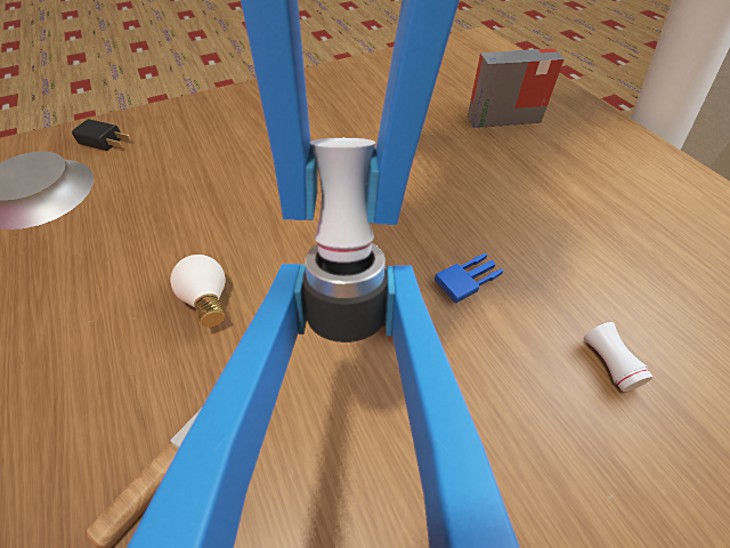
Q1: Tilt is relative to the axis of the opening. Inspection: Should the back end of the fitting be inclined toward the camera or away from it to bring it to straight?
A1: The back end should be inclined 12° toward the camera.

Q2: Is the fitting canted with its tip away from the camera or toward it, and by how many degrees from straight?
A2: Tip toward the camera, 12°
